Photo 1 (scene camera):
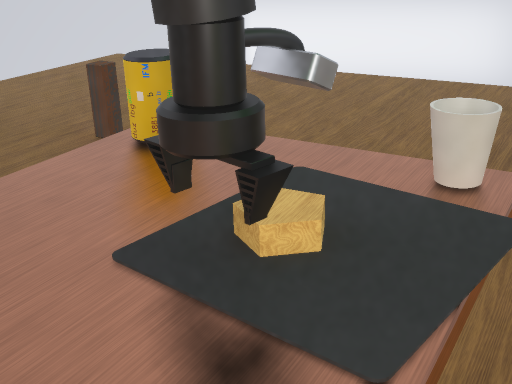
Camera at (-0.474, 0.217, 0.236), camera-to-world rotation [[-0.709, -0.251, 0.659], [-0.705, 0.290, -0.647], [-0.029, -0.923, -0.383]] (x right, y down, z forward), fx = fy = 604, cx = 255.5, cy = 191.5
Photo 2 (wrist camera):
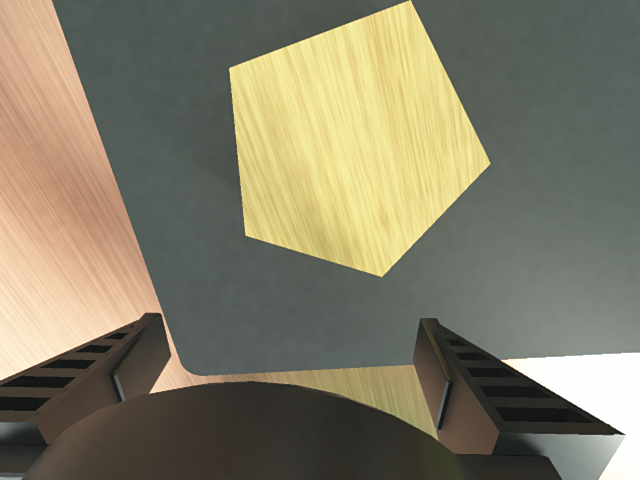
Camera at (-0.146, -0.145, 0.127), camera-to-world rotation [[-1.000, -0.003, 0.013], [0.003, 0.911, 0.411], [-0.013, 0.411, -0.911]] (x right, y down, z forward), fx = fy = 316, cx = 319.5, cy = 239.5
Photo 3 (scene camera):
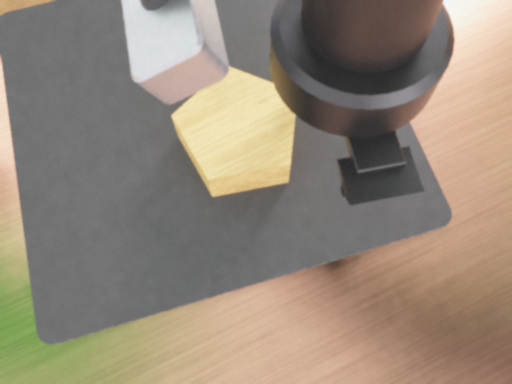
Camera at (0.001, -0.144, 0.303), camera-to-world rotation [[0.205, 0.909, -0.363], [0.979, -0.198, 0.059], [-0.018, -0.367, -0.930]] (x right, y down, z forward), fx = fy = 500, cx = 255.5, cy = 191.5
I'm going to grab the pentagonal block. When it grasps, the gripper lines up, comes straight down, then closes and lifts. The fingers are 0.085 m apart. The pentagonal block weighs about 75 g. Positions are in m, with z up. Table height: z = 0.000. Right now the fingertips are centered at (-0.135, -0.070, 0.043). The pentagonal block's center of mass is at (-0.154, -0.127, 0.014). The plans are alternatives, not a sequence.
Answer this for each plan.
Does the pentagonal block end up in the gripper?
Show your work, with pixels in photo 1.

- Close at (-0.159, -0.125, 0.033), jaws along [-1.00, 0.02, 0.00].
Open fingertips: (249, 189) and (323, 216)
Their height above the table: 0.033 m
Way in: clear.
Between the pads: nothing. They close 0.005 m short of it.
Answer: No.

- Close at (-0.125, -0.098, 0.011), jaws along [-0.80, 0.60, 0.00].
Open fingertips: (230, 205) and (240, 247)
Their height above the table: 0.011 m
Way in: clear.
The fingers overlap it by 0.018 m from their tips.
They meet a corner or a slope.
That's too steep for friction to hold.
Answer: No.

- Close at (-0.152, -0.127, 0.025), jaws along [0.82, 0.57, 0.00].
Open fingertips: (230, 205) and (329, 210)
Their height above the table: 0.025 m
Way in: clear.
The fingers overlap it by 0.003 m from their tips.
Width at the pads: 0.077 m
Once gripped, the pads press on it head-on.
Weight: about 75 g
Center of mass: (282, 220), 0.003 m horizontally from the middle of where it's gripped
The pads can hold that.
Answer: Yes.

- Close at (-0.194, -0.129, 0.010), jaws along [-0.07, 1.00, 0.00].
Open fingertips: (288, 257) and (348, 220)
Their height above the table: 0.010 m
Way in: clear.
The fingers overlap it by 0.019 m from their tips.
They meet a corner or a slope.
That's too steep for friction to hold.
Answer: No.

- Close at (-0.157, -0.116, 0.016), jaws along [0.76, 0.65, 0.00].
Open fingertips: (226, 222) and (326, 223)
Their height above the table: 0.016 m
Way in: clear.
The fingers overlap it by 0.012 m from their tips.
Width at the pads: 0.074 m
Once gripped, the pads press on it about 20° from head-on.
Weight: about 75 g
Center of mass: (282, 220), 0.009 m horizontally from the middle of where it's gripped
The pads can hold that.
Answer: Yes.

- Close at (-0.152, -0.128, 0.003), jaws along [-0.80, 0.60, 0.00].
Open fingertips: (273, 210) and (290, 253)
Their height above the table: 0.003 m
Way in: clear.
The fingers overlap it by 0.025 m from their tips.
Width at the pads: 0.077 m
Once gripped, the pads press on it head-on.
Weight: about 75 g
Center of mass: (282, 220), 0.005 m horizontally from the middle of where it's gripped
The pads can hold that.
Answer: Yes.

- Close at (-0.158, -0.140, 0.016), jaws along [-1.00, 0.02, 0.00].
Open fingertips: (261, 201) and (333, 229)
Their height above the table: 0.016 m
Way in: clear.
The fingers overlap it by 0.012 m from their tips.
Width at the pads: 0.075 m
Once gripped, the pads press on it about 20° from head-on.
Weight: about 75 g
Center of mass: (282, 220), 0.013 m horizontally from the middle of where it's gripped
The pads can hold that.
Answer: Yes.

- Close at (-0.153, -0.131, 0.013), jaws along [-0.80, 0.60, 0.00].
Open fingertips: (275, 200) and (293, 241)
Their height above the table: 0.013 m
Way in: clear.
The fingers overlap it by 0.015 m from their tips.
Width at the pads: 0.077 m
Once gripped, the pads press on it head-on.
Weight: about 75 g
Center of mass: (282, 220), 0.005 m horizontally from the middle of where it's gripped
The pads can hold that.
Answer: Yes.
